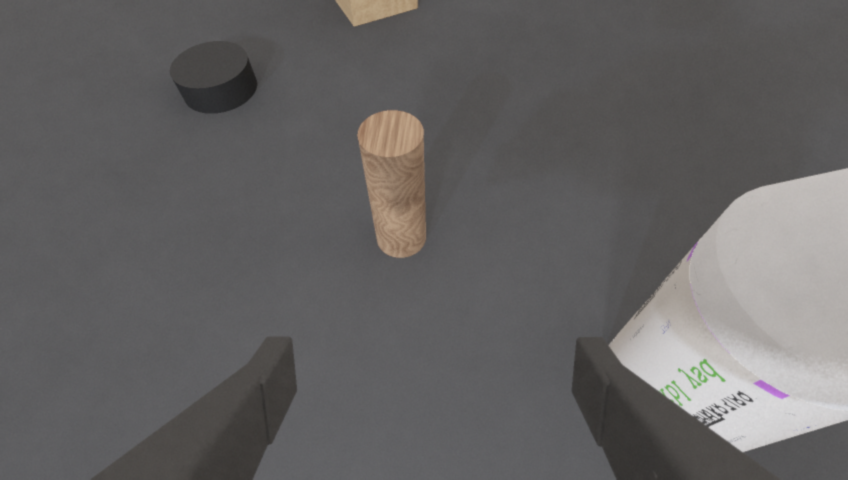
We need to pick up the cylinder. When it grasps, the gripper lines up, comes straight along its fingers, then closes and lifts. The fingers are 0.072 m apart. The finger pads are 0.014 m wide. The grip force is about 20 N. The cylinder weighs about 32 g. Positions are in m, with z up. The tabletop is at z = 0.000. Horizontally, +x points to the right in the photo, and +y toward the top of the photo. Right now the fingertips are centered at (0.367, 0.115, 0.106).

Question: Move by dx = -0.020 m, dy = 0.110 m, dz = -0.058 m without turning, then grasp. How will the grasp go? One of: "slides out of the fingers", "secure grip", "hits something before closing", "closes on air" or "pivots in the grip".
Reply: secure grip
